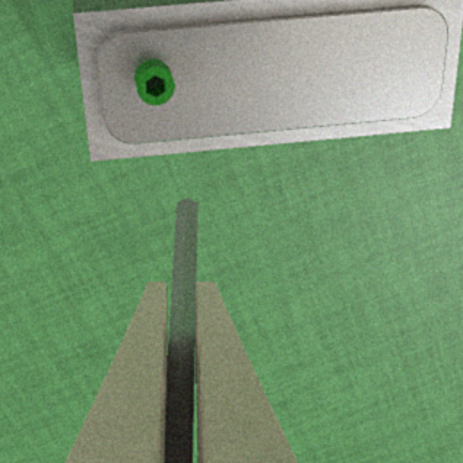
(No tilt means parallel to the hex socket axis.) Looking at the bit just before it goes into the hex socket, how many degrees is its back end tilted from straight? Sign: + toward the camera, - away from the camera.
-4°
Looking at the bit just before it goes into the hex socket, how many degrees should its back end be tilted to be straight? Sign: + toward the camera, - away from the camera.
+4°
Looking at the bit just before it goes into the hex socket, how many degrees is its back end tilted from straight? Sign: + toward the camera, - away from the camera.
-4°
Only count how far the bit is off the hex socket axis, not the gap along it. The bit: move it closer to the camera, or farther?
Closer
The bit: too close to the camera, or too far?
Too far
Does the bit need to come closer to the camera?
Yes.
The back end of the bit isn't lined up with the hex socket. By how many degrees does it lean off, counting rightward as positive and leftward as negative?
-9°
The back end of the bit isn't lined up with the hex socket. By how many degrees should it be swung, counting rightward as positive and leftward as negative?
+9°
